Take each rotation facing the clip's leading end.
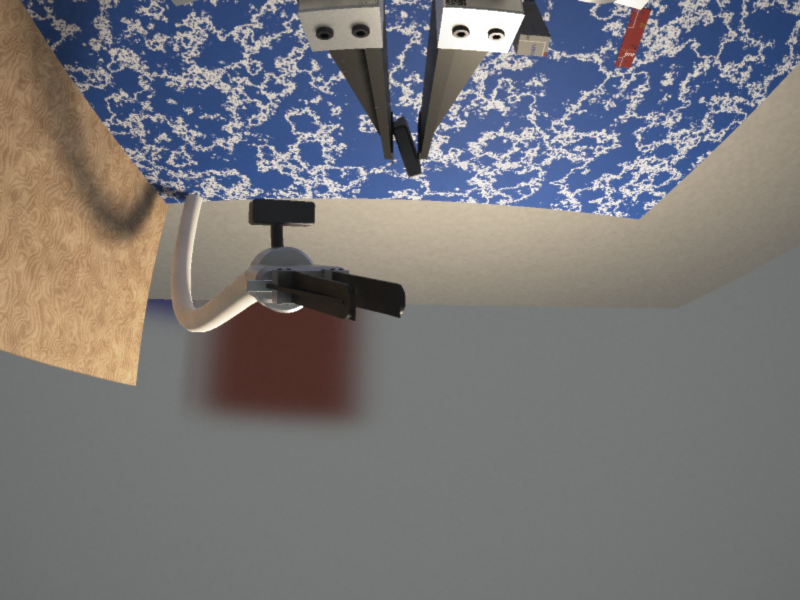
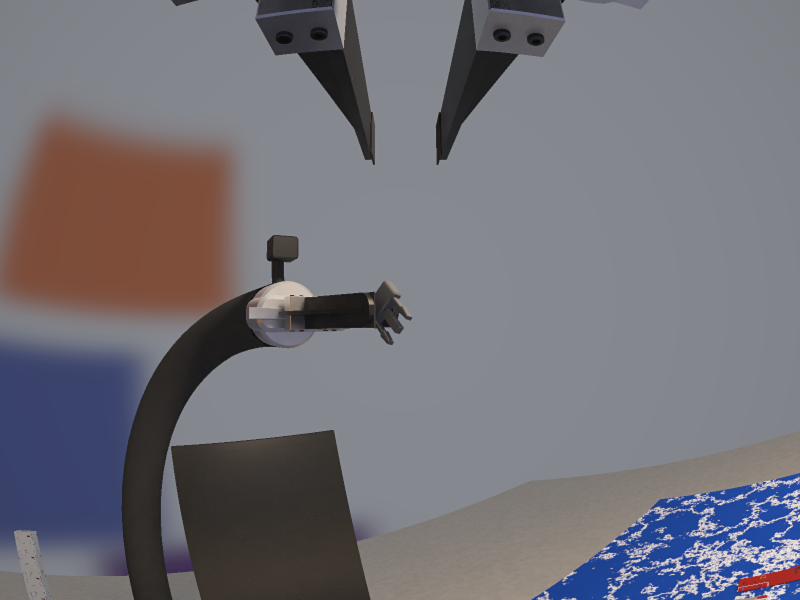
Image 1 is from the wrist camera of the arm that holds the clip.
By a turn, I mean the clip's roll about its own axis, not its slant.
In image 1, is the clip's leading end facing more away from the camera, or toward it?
Away

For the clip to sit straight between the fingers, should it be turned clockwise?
No

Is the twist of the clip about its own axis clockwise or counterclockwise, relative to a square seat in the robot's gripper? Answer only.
Clockwise
